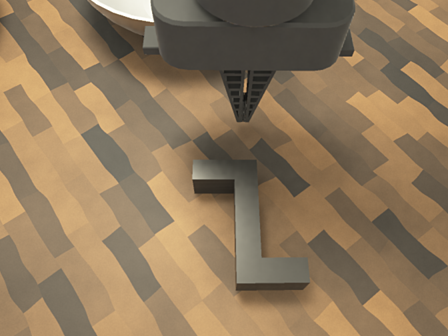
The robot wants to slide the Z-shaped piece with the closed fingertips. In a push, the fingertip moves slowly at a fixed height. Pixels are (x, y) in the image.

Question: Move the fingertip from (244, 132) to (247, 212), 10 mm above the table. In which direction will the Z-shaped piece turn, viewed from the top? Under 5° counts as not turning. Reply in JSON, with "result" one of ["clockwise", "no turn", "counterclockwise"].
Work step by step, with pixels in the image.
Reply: In the image, it goes mostly down.
The center of mass is at (246, 222).
The push's line passes through the center of mass.
Pushing down, through the center of mass, slides it with almost no turn.
Answer: {"result": "no turn"}
